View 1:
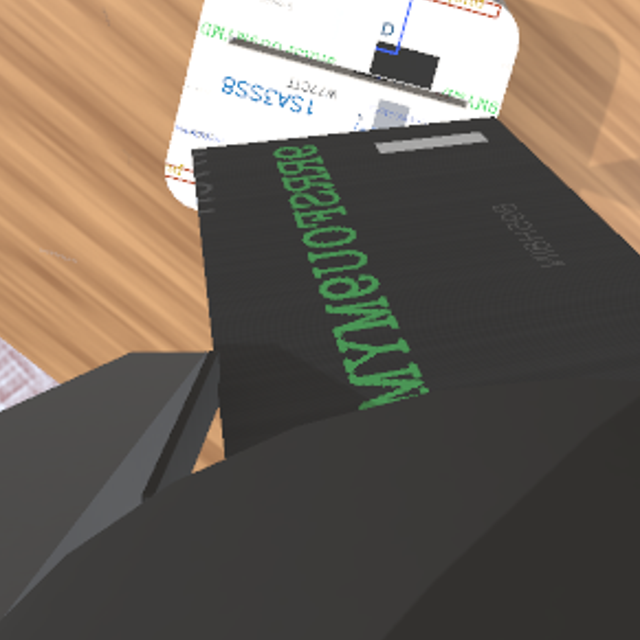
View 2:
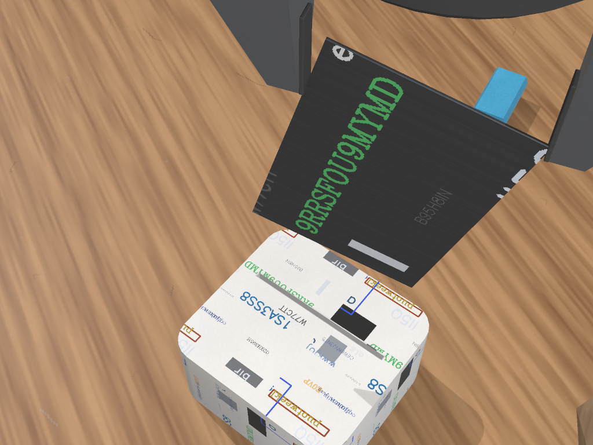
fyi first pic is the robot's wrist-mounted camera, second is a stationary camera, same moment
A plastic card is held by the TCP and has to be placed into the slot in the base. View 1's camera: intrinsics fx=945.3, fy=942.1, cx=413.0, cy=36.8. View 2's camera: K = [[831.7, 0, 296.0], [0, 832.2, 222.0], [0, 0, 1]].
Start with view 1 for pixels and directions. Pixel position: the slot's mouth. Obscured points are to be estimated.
(348, 72)
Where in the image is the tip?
(348, 133)
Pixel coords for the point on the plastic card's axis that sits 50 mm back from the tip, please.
(426, 269)
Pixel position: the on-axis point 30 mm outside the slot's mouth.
(334, 105)
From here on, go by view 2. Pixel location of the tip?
(332, 249)
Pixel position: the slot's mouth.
(318, 314)
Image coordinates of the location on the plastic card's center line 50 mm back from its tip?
(385, 171)
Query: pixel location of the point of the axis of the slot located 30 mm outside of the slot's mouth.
(320, 267)
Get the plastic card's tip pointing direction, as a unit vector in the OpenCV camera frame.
[-0.23, 0.42, 0.88]
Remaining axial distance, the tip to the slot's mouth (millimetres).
45 mm
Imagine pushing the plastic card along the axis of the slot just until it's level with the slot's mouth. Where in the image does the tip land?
(327, 321)
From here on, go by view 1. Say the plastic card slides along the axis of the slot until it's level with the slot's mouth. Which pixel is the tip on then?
(366, 78)
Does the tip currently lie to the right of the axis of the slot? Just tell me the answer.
yes
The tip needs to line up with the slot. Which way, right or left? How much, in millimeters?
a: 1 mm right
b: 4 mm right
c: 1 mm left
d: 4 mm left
d
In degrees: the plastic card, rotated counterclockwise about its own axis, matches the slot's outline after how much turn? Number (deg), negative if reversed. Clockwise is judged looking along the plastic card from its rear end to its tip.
-17
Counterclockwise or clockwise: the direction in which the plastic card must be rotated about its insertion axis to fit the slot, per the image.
clockwise
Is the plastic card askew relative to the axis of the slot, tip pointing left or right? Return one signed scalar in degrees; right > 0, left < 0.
-16
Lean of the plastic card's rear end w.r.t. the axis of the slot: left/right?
right
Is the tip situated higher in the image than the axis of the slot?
no
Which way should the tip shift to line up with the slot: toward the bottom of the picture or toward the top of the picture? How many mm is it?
up, 1 mm
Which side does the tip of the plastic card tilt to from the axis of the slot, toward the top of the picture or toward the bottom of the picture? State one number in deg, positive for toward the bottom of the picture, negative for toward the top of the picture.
-5
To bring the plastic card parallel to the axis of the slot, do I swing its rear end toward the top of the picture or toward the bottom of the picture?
up
